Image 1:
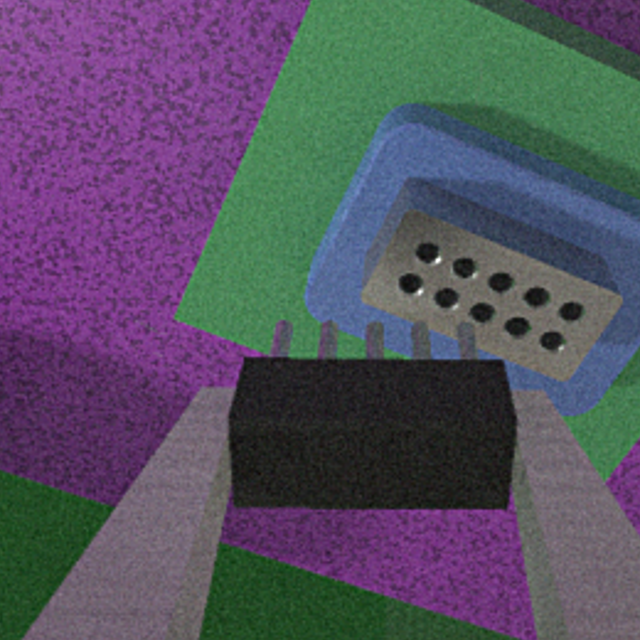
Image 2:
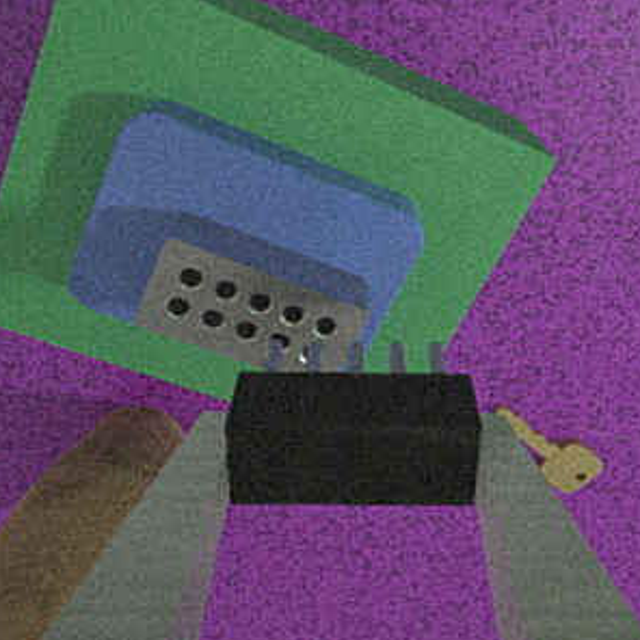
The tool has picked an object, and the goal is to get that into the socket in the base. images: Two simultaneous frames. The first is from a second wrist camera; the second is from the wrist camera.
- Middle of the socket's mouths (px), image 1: (491, 299)
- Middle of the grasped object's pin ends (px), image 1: (374, 346)
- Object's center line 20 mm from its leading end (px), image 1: (372, 440)
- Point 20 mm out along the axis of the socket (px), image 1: (505, 374)
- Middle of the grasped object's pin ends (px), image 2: (355, 363)
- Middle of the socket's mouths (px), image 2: (252, 318)
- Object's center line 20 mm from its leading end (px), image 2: (353, 444)
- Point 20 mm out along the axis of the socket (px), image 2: (237, 382)
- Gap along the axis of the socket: 0.0147 m
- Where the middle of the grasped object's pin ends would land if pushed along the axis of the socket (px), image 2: (354, 318)
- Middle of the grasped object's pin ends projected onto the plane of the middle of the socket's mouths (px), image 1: (378, 294)

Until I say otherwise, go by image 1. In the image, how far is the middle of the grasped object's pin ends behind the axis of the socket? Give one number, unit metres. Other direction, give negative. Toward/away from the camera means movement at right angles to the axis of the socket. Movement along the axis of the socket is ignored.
-0.0025

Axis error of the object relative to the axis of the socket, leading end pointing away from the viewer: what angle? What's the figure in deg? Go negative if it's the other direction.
0

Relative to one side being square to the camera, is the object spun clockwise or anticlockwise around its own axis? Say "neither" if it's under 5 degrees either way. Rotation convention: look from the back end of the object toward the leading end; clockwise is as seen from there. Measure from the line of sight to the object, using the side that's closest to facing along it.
neither

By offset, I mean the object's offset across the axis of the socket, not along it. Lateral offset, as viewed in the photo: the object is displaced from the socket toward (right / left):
Left

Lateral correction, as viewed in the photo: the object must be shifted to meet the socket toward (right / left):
Right

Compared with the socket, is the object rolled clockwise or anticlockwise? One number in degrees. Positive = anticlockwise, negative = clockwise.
24

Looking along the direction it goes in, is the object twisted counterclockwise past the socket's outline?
Yes.
